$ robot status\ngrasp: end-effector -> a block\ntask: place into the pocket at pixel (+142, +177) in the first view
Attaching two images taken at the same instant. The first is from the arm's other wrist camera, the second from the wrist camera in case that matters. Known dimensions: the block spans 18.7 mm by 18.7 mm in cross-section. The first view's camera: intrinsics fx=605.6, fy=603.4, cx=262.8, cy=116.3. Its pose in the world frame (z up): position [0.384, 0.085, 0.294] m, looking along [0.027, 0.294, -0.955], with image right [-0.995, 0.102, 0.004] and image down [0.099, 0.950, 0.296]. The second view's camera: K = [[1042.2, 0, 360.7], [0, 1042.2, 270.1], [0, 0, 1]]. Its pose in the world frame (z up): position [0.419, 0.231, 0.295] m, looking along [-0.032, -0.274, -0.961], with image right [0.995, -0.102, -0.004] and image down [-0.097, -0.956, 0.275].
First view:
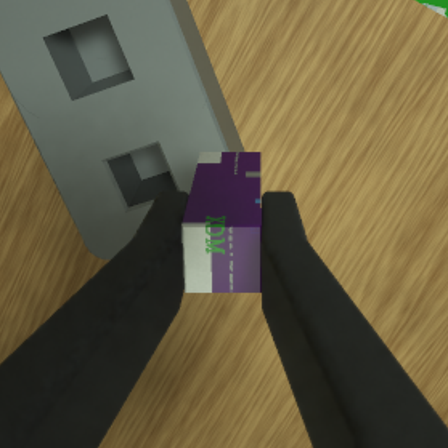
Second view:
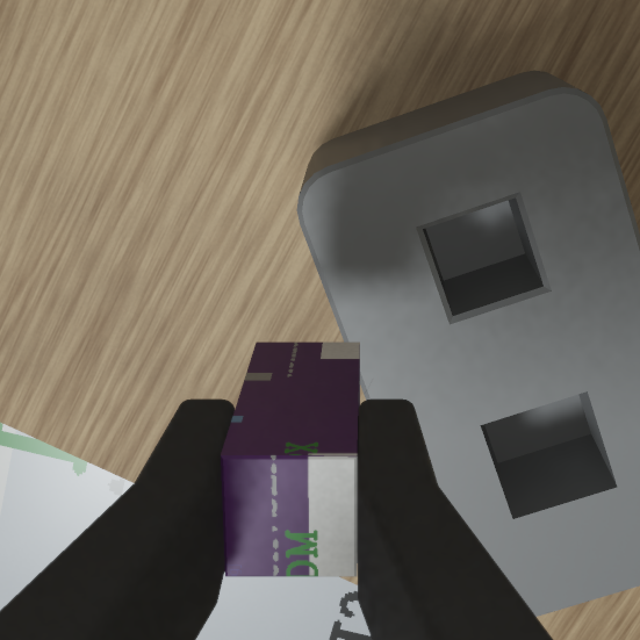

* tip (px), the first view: (231, 179)
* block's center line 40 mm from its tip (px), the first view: (224, 243)
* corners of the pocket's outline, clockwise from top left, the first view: (106, 162), (157, 144), (177, 192), (127, 209)
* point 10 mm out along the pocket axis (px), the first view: (136, 188)
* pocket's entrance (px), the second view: (484, 259)
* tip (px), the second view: (308, 389)
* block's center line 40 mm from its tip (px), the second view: (293, 492)
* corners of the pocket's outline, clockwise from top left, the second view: (422, 230), (516, 198), (544, 287), (453, 318)
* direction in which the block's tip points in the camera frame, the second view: [0.01, -0.26, 0.96]
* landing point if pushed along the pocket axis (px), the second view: (317, 324)
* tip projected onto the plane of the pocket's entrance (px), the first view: (235, 140)

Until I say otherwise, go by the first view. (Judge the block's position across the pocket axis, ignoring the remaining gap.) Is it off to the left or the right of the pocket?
right

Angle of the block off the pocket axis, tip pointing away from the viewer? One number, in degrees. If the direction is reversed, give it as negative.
-1

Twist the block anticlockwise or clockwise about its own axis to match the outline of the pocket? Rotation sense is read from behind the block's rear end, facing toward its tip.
anticlockwise

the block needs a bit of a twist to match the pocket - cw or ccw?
ccw

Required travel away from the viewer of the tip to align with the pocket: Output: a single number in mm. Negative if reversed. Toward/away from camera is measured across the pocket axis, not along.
25

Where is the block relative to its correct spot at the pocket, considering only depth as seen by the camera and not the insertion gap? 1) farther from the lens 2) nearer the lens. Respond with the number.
2
